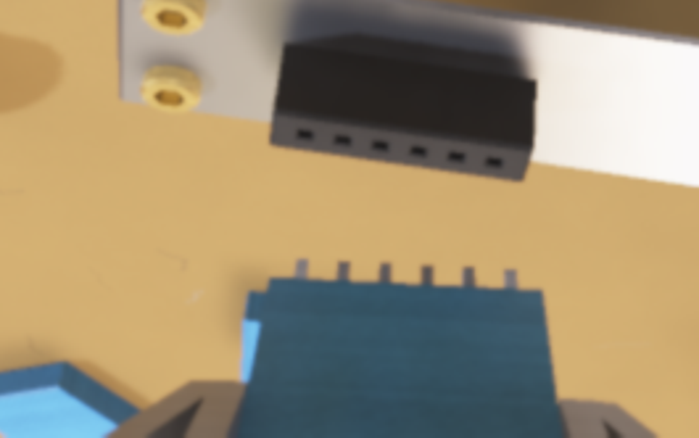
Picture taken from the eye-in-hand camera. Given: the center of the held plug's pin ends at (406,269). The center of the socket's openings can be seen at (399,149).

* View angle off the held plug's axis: 27°
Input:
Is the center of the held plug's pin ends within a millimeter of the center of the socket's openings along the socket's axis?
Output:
No
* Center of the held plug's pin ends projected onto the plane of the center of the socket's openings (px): (419,134)
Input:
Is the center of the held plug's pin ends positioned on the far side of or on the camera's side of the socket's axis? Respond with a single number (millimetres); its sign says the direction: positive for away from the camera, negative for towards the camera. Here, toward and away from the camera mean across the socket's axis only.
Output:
-3.1
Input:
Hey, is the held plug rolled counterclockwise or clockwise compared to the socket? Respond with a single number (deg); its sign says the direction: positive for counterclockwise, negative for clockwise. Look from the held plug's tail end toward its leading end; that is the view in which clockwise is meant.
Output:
7
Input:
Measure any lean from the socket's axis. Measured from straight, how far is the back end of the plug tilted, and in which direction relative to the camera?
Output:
38°, toward the camera
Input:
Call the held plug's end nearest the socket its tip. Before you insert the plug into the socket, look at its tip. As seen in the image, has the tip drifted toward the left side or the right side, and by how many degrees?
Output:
The left side, 2 degrees
